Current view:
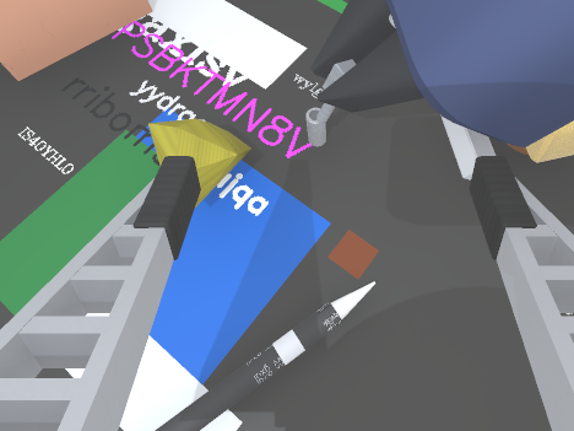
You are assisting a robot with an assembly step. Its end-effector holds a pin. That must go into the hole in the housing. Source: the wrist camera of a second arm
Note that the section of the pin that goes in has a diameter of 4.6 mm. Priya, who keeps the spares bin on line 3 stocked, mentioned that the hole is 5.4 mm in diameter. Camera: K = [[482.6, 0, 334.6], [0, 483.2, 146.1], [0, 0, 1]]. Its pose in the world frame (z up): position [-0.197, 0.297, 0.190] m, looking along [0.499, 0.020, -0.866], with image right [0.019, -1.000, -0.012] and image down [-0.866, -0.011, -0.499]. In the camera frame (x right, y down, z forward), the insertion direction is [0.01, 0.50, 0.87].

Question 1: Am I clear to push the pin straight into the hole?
Not yet. Swing the pin's back end 21.6° left and 2.5° to the near side, pivoting on its lower end. Move the pin 2.3 mm left and 3.1 mm to the far side. Then push it straight in.

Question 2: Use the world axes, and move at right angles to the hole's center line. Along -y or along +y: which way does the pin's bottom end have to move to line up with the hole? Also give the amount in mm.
+y, 2.6 mm

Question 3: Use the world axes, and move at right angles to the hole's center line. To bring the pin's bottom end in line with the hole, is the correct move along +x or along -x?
+x

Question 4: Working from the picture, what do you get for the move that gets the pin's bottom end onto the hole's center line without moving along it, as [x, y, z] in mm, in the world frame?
[2.9, 2.6, 0.0]

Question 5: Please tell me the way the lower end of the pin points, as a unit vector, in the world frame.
[-0.08, 0.36, -0.93]

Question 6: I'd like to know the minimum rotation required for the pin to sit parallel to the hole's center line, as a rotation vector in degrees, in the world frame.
[-21, -5, 0]

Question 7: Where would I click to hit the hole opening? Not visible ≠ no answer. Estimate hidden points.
[315, 115]

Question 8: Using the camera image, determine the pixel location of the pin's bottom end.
[321, 119]

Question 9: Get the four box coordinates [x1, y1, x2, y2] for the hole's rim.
[309, 109, 321, 120]

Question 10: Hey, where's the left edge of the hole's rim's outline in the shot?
[309, 115]

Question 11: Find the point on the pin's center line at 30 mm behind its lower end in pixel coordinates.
[348, 73]

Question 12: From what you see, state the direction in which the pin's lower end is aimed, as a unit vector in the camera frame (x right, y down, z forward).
[-0.35, 0.53, 0.77]

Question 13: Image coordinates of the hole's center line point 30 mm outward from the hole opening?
[311, 69]

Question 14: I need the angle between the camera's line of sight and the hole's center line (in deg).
33.8°

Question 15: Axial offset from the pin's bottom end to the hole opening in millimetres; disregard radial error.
1.1 mm

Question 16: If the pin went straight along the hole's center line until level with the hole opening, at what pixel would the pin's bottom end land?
[321, 120]
